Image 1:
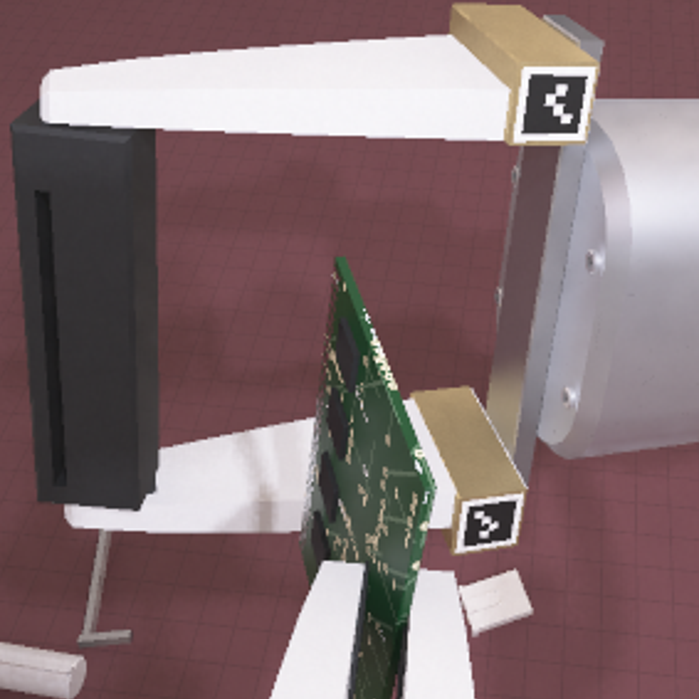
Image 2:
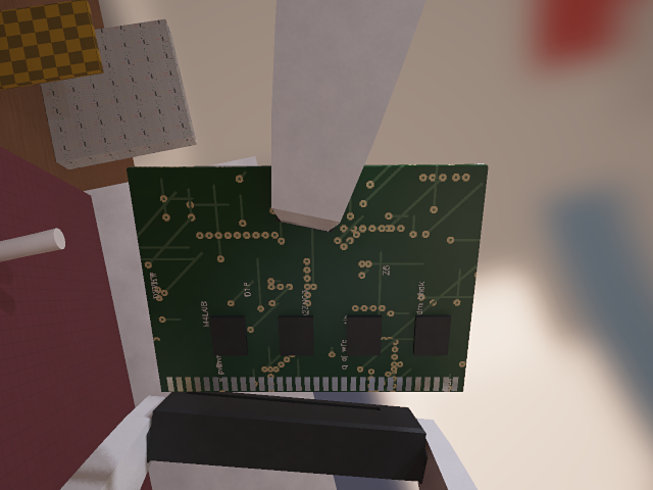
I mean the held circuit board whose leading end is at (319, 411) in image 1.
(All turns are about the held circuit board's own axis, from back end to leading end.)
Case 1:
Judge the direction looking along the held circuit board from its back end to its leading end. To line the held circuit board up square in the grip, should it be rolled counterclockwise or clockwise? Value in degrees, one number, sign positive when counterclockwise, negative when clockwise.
3
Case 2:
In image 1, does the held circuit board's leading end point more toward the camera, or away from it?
away
